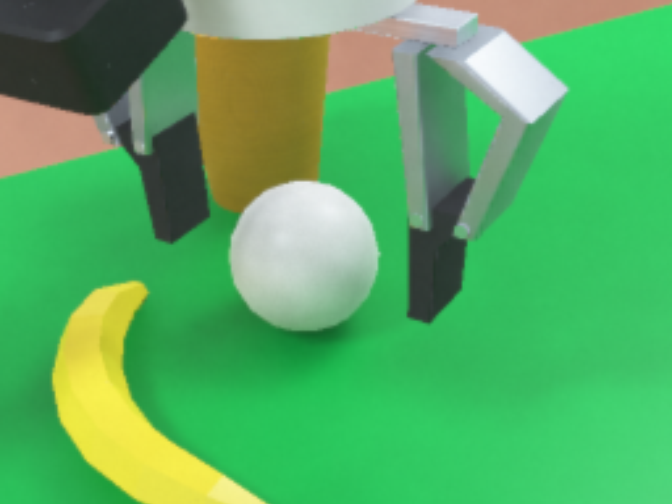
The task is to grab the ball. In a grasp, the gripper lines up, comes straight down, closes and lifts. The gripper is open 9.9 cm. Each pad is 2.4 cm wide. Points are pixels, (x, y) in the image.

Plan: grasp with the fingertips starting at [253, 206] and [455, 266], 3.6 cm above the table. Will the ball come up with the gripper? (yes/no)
yes
